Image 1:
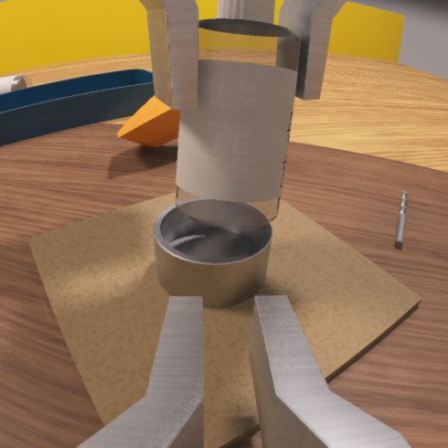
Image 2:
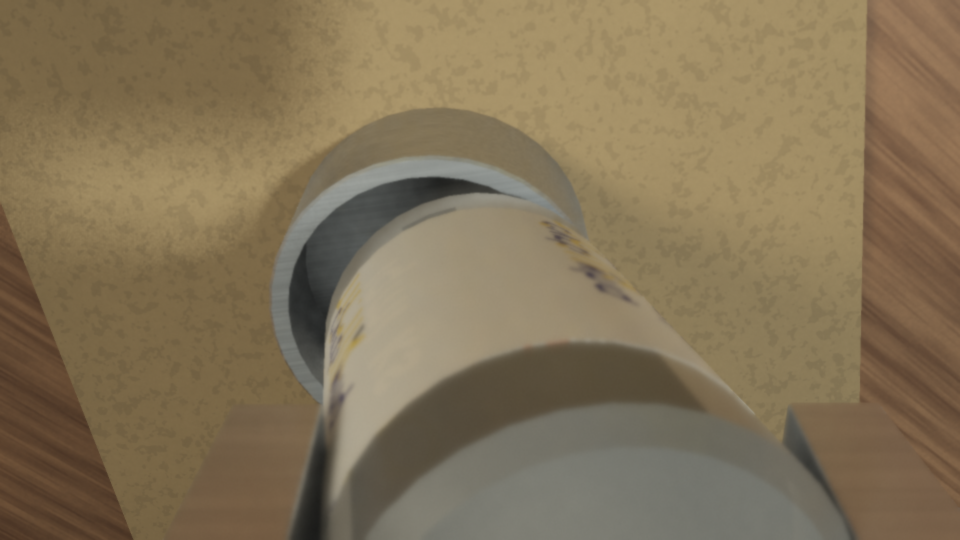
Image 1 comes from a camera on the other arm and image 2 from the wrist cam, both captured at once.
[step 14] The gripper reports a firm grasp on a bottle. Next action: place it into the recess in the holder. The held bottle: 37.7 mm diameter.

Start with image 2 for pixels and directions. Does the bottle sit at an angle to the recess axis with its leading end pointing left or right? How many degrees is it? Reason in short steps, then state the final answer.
Leading end at (473, 333)
30 mm back along its center line: (514, 439)
If it were straight, that would be at (472, 481)
The difference has a component of 39.7 px right
At about 9.98 px/mm, that's 39.7 / 9.98 = 4.0 mm
Its back end leans asin(4.0 / 30) = 8° that way, so its leading end points left
Final answer: left, 8°
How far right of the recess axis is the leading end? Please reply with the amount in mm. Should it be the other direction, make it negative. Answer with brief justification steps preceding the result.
Leading end at (473, 333), recess at (434, 313)
Gap along the axis ≈ 5.3 mm
Pushed straight in, it lands at (474, 314)
Its miss has a component of 39.1 px right
Scale that way ≈ 7.52 px/mm
Offset = 39.1 / 7.52 = 5.2 mm
Final answer: 5.2
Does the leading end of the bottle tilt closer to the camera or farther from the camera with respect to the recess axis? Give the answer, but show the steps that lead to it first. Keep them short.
Leading end at (473, 333)
30 mm back along its center line: (514, 439)
If it were straight, that would be at (472, 481)
The difference has a component of 40.2 px closer to the camera
At about 8.14 px/mm, that's 40.2 / 8.14 = 4.9 mm
Its back end leans asin(4.9 / 30) = 9° that way, so its leading end points farther from the camera
Final answer: farther
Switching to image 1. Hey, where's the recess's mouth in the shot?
(212, 225)
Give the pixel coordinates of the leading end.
(226, 210)
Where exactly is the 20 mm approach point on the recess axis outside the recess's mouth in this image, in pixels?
(214, 176)
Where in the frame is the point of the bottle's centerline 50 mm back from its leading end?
(240, 71)
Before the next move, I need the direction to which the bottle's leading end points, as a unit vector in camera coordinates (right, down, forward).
[-0.08, 0.90, 0.43]
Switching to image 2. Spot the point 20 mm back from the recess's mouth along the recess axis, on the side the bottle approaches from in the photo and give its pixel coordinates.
(427, 397)
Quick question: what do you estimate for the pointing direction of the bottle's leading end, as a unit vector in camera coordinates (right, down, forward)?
[-0.14, -0.29, 0.95]
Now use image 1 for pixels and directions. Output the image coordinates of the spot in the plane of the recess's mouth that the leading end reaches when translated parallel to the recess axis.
(225, 222)
